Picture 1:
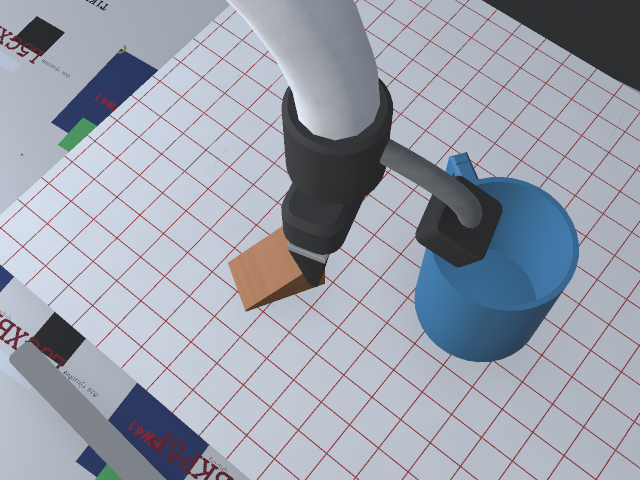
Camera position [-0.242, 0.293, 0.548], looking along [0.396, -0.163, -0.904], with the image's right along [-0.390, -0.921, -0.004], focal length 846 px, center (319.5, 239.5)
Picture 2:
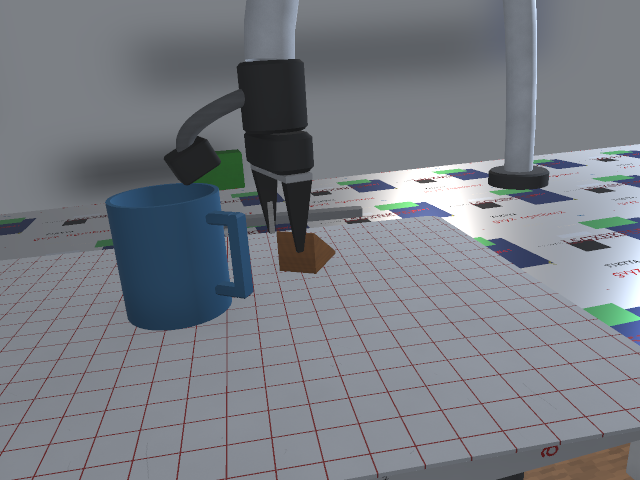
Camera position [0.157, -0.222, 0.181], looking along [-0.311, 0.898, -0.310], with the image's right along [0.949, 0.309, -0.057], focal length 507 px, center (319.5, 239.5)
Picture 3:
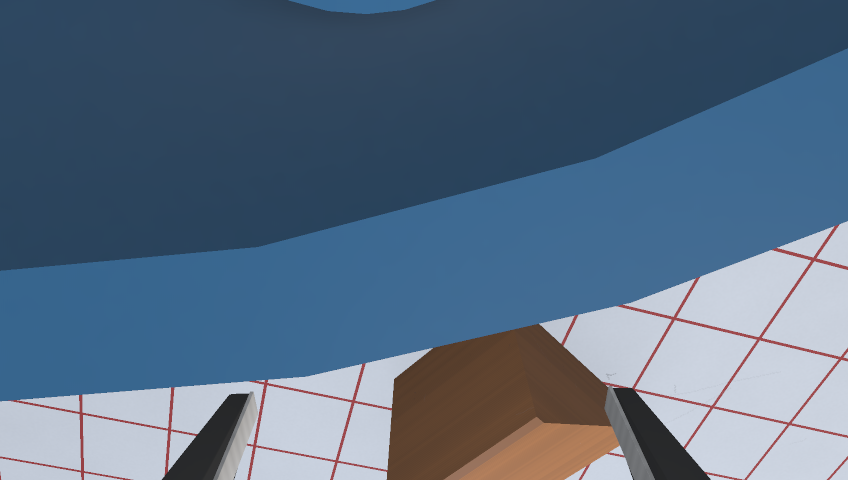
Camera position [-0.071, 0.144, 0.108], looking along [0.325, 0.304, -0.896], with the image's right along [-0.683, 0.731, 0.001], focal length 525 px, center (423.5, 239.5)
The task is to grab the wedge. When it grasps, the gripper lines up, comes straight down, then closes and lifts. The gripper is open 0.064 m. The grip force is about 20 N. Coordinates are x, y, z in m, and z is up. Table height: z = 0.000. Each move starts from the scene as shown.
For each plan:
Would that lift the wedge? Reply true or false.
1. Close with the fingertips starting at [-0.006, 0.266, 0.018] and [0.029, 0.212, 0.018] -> false
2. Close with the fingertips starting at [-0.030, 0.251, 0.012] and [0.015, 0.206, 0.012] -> false
